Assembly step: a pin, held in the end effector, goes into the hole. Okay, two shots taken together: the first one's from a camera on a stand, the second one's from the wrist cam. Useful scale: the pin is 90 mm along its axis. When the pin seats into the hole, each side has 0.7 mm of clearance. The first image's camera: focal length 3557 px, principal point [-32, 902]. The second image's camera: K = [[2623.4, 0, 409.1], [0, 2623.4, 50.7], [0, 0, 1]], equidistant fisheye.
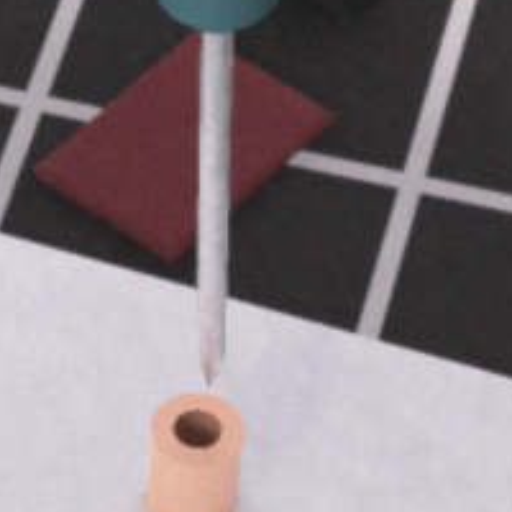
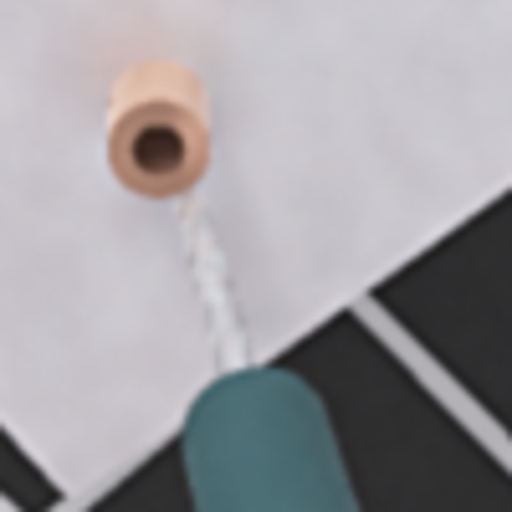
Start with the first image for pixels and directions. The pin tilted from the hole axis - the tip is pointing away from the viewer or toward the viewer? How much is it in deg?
Toward, 3.8 deg
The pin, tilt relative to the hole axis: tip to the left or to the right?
Right
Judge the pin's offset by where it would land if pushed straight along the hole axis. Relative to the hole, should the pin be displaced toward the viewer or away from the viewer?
Toward the viewer
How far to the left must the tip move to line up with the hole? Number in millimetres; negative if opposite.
0.5
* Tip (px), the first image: [209, 385]
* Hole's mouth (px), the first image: [197, 429]
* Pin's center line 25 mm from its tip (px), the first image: [215, 107]
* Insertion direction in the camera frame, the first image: [-0.01, 0.53, 0.85]
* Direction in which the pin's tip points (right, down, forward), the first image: [0.04, 0.59, 0.81]
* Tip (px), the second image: [187, 189]
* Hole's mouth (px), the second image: [158, 149]
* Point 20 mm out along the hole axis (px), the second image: [158, 275]
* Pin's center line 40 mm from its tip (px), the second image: [269, 485]
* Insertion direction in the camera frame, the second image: [-0.09, -0.31, 0.95]
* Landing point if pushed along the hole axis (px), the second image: [187, 181]
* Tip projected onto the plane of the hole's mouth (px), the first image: [208, 399]
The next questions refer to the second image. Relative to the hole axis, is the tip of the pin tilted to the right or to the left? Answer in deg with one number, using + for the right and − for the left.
-5.1
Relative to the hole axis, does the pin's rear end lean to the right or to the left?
Right
